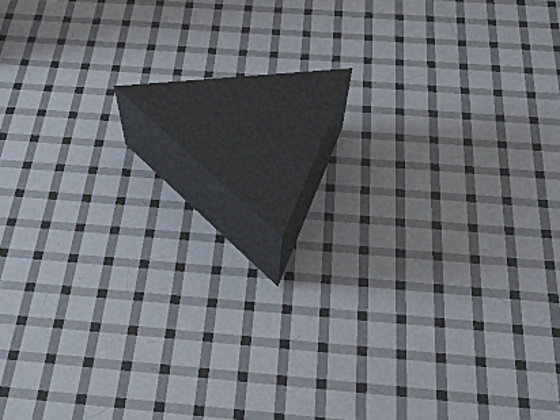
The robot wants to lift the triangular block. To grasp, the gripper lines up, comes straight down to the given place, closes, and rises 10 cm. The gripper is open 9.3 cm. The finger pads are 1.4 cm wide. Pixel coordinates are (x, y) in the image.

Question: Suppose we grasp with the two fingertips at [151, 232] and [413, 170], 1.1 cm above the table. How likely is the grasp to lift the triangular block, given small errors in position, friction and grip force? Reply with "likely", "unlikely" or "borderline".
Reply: borderline
